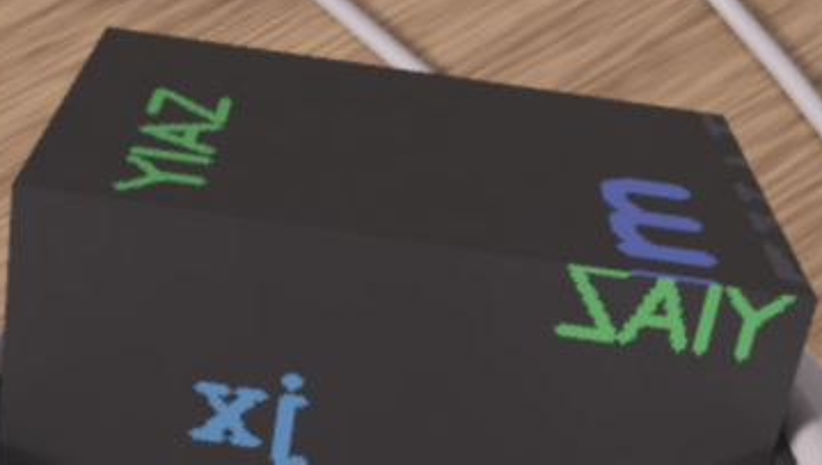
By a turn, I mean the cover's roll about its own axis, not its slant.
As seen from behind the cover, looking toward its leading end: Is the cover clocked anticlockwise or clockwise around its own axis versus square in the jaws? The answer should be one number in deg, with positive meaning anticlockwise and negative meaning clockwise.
-9
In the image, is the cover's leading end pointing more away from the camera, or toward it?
Away
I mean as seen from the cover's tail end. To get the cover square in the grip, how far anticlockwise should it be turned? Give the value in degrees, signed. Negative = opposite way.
9
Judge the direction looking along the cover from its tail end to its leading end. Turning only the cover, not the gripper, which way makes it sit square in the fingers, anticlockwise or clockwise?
Anticlockwise
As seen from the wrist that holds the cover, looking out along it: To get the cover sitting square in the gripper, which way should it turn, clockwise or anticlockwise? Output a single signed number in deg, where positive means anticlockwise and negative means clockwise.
9
